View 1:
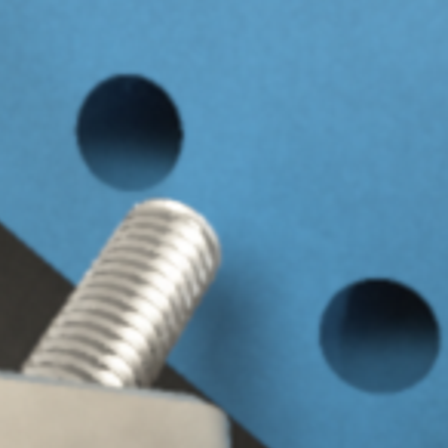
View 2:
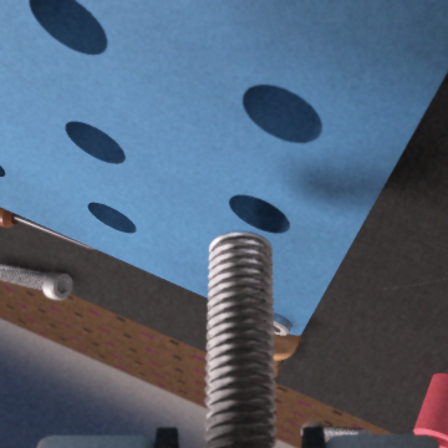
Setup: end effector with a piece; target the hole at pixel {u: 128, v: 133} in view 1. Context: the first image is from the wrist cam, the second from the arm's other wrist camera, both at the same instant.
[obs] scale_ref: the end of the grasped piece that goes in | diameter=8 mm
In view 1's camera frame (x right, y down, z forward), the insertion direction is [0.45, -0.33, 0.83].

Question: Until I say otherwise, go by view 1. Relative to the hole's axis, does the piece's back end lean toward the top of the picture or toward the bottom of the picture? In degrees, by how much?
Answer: 20 degrees down
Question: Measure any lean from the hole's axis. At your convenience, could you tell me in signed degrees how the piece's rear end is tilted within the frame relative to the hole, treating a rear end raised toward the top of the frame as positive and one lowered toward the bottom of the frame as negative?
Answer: -20°
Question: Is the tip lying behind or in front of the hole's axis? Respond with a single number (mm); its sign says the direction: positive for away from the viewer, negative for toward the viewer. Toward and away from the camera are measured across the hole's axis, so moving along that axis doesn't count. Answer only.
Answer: -3.9
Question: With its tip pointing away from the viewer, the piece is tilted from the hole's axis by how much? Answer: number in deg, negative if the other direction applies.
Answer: -15
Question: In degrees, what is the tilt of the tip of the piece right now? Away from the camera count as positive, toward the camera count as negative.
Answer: -15°
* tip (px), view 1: (173, 240)
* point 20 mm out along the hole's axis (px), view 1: (13, 178)
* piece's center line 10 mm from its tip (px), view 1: (117, 329)
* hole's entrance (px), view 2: (259, 214)
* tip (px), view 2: (240, 247)
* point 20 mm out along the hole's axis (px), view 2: (199, 339)
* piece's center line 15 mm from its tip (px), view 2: (240, 357)
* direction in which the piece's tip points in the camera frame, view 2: [-0.02, -0.87, 0.49]
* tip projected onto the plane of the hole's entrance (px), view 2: (270, 184)
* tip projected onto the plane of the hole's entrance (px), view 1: (216, 214)
